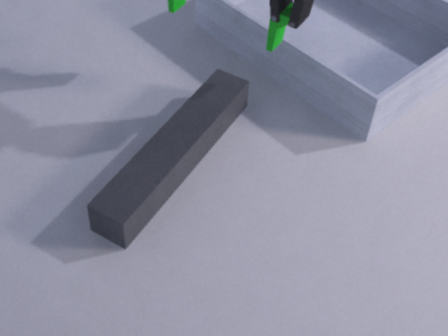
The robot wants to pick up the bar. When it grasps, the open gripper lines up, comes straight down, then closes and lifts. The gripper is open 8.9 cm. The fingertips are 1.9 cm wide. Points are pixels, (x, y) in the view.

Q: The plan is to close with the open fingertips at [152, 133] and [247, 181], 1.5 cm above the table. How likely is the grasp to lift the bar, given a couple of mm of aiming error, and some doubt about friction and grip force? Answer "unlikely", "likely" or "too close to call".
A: likely
